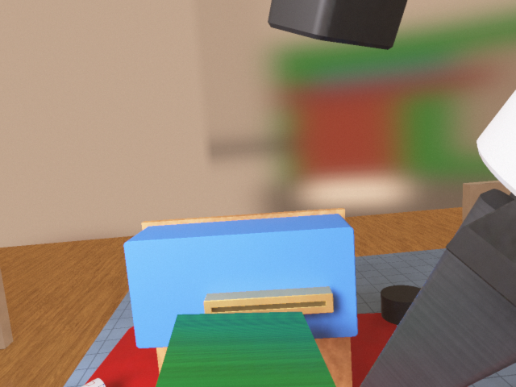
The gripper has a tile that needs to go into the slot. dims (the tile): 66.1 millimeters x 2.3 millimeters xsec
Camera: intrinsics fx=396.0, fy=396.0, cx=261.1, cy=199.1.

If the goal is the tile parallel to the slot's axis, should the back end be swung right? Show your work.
Leading end at (240, 314)
50 mm back along its center line: (244, 365)
If it were straight, that would be at (230, 368)
The difference has a component of 13.2 px right
At about 2.45 px/mm, that's 13.2 / 2.45 = 5.4 mm
Its back end leans asin(5.4 / 50) = 6° that way, so its leading end points left
So: no
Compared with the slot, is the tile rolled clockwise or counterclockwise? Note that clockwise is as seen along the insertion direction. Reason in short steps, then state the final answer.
Across its leading end, its midline runs from (178, 316) to (300, 313)
Matched to the slot, that would run from (178, 321) to (300, 308)
So it's rolled about 5° clockwise
So: clockwise
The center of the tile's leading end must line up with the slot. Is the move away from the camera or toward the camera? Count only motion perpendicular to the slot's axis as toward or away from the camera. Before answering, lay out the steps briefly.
Leading end at (240, 314), slot at (268, 307)
Gap along the axis ≈ 20.0 mm
Pushed straight in, it lands at (243, 299)
Its miss has a component of 4.7 px toward the camera
Scale that way ≈ 1.63 px/mm
Offset = 4.7 / 1.63 = 2.9 mm
So: away
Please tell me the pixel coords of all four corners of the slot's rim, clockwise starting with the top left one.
(211, 307), (325, 301), (326, 306), (211, 312)
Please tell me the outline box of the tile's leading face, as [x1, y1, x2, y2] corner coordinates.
[178, 311, 300, 318]
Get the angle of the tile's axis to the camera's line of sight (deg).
24
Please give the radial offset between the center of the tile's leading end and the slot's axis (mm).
15.4
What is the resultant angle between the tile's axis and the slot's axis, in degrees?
6
